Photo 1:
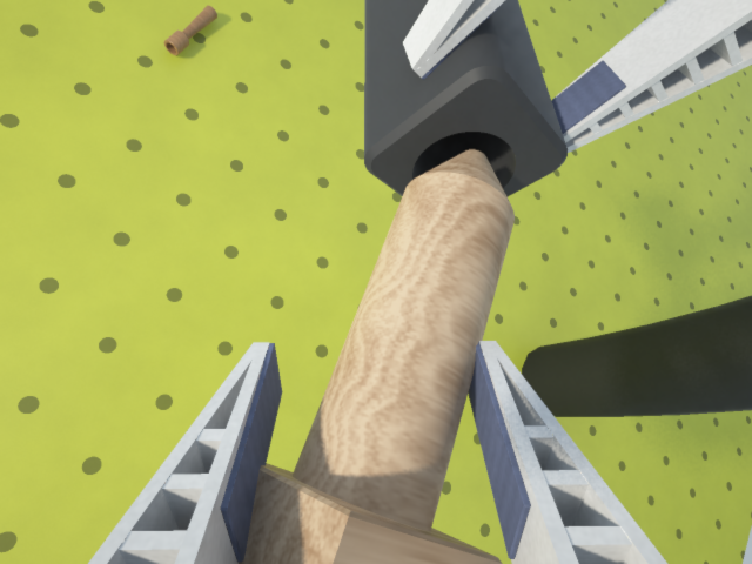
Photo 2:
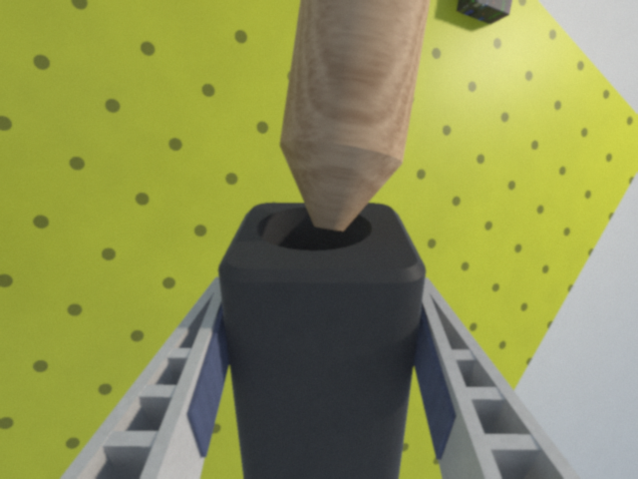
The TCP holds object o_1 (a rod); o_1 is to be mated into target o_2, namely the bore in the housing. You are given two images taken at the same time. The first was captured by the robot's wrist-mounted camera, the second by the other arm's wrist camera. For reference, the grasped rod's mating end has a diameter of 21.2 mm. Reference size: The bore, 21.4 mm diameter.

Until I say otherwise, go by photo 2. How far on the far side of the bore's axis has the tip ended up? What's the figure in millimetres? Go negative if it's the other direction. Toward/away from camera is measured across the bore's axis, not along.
-4.3

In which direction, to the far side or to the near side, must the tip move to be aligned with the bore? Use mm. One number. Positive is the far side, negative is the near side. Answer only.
4.3

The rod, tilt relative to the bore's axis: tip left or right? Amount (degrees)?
left, 9 degrees

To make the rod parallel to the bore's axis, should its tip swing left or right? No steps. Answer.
right

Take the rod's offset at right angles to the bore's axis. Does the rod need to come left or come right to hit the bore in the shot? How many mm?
Left, 2.6 mm

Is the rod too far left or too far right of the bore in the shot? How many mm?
Right, 2.6 mm

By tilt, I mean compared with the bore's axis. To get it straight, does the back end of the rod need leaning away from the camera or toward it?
Toward the camera

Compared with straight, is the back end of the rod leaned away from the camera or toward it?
Away from the camera
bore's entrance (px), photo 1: (463, 172)
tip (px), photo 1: (474, 159)
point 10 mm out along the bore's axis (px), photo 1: (468, 209)
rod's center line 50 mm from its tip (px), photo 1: (393, 400)
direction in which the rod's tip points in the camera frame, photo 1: [0.34, -0.86, 0.38]
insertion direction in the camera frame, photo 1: [-0.01, -0.85, 0.52]
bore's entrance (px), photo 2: (314, 225)
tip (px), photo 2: (328, 228)
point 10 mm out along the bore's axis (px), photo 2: (314, 172)
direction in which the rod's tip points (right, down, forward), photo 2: [-0.15, 0.99, 0.08]
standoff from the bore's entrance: 1.3 mm
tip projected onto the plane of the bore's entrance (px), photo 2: (328, 235)
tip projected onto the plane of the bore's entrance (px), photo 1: (473, 154)

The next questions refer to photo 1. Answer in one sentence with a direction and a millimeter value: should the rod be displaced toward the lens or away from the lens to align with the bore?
It should be displaced 4.4 mm away from the lens.

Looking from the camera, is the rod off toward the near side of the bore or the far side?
Near side
